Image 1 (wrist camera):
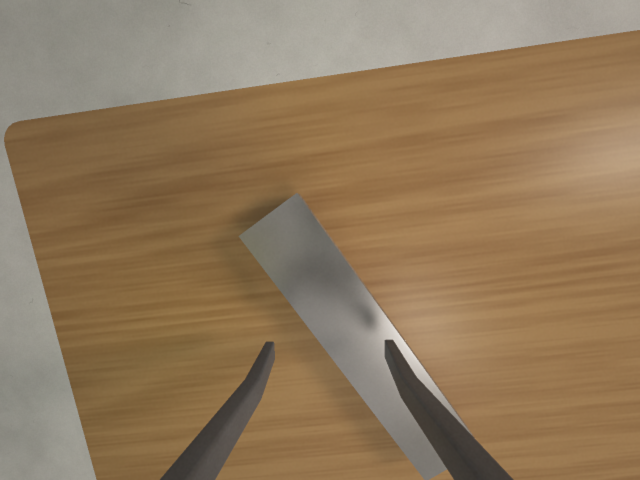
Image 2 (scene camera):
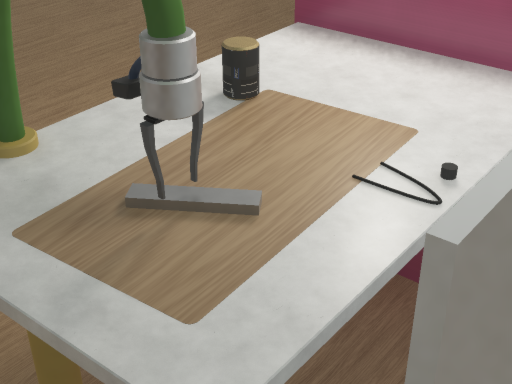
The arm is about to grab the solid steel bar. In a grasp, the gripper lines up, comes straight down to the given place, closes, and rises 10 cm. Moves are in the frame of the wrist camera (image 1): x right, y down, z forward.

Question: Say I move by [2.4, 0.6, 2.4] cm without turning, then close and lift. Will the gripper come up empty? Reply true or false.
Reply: true
